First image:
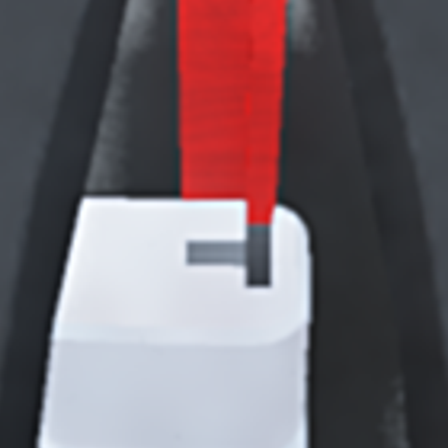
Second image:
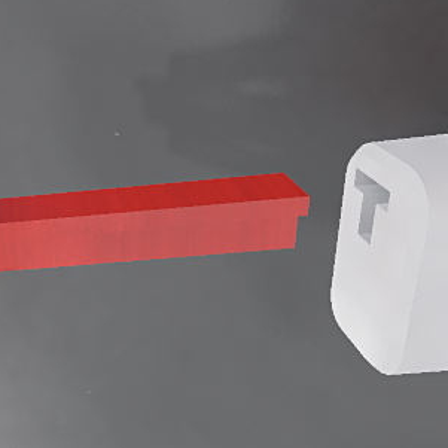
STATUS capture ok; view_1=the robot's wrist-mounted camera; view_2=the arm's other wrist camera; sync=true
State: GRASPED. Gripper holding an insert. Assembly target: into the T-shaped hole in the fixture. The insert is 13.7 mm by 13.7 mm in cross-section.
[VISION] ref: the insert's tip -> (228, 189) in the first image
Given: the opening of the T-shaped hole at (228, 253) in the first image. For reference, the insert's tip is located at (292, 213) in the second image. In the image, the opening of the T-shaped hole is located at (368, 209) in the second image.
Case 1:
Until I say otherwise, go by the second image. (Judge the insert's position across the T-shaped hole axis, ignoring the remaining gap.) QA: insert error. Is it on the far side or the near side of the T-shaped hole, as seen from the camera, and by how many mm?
Far side, 1 mm

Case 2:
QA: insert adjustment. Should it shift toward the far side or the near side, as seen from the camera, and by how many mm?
Near side, 1 mm

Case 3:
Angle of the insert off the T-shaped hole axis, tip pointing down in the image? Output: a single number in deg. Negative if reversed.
1
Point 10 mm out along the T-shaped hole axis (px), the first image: (228, 215)
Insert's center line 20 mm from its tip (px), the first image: (229, 101)
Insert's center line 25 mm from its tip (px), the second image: (173, 223)
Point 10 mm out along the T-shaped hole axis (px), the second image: (317, 215)
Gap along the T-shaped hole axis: 14 mm
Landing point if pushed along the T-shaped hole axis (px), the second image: (364, 206)
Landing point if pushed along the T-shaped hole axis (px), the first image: (229, 245)
